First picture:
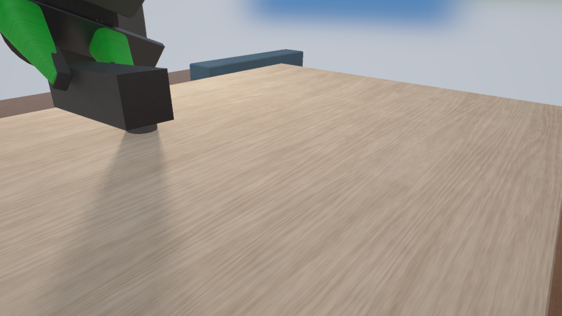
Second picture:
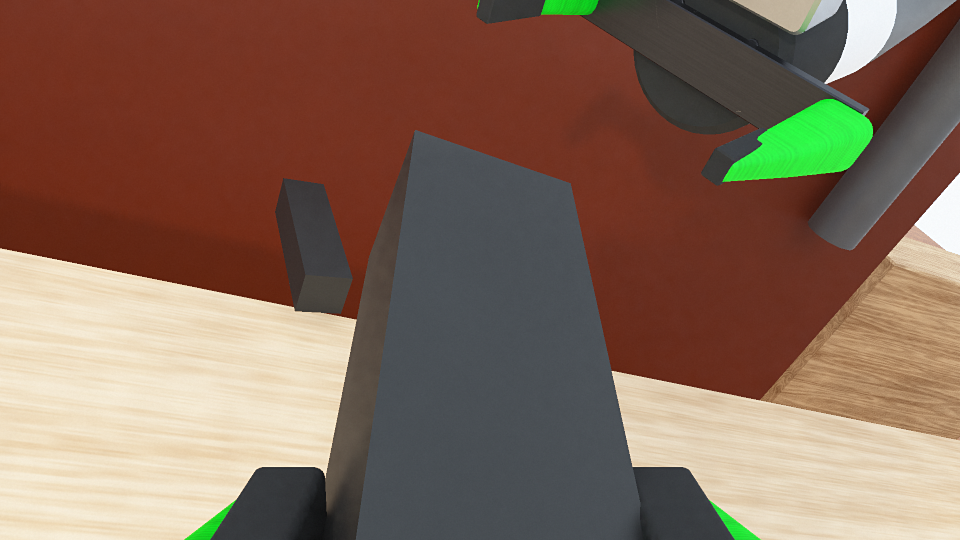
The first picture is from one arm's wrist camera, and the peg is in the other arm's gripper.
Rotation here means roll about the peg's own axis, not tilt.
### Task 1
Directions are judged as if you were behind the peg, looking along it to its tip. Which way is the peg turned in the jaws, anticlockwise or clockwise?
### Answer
clockwise

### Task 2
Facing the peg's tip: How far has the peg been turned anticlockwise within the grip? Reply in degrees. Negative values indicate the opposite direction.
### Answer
+21
